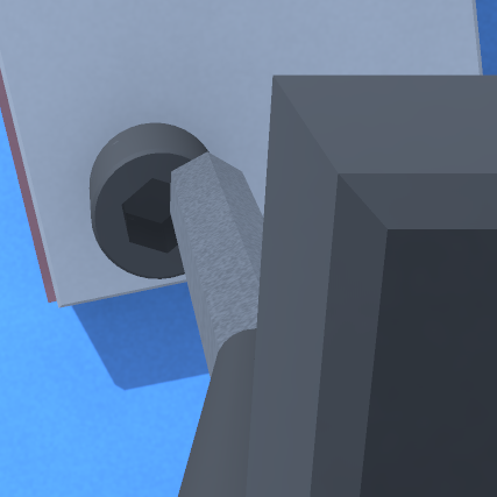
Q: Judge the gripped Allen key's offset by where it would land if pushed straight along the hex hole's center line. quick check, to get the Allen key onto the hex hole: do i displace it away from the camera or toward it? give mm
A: away from the camera, 2.3 mm
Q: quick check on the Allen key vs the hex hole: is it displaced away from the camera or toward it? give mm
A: toward the camera, 2.3 mm
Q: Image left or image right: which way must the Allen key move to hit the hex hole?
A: Image left
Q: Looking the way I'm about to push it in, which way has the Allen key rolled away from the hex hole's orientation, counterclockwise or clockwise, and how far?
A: Clockwise, 13°.
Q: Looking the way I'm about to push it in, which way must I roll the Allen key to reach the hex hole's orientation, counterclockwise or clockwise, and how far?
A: Counterclockwise, 13°.
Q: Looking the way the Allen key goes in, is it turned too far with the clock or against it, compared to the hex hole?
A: With it
